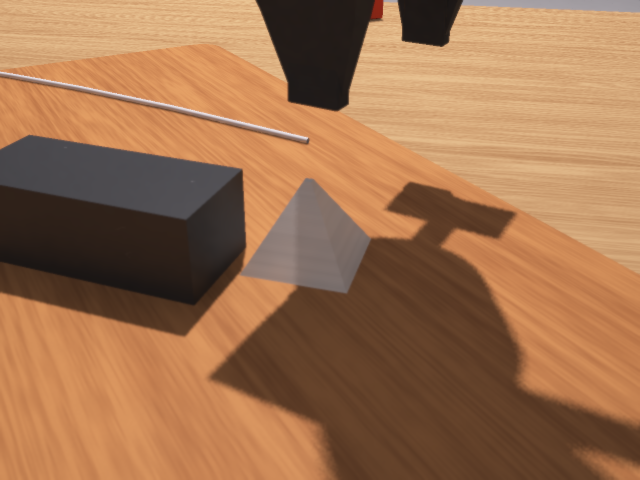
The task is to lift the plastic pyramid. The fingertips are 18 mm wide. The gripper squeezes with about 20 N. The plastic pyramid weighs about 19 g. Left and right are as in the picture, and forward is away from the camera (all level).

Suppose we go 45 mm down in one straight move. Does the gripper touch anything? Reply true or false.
true
